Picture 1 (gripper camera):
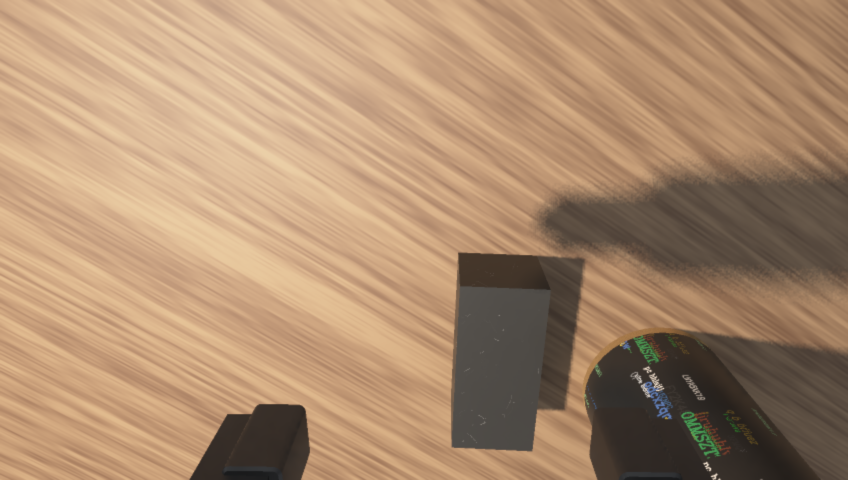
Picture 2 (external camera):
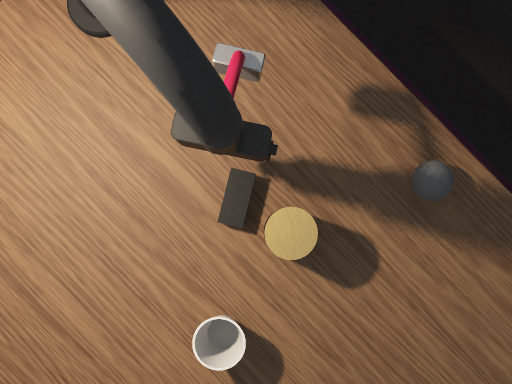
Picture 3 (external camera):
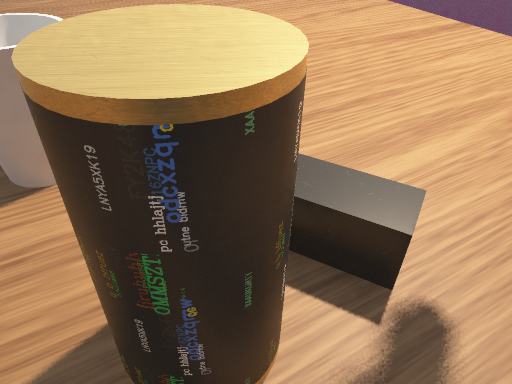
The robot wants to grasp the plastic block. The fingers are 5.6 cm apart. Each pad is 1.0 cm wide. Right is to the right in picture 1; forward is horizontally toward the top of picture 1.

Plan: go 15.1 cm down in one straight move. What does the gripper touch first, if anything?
The table
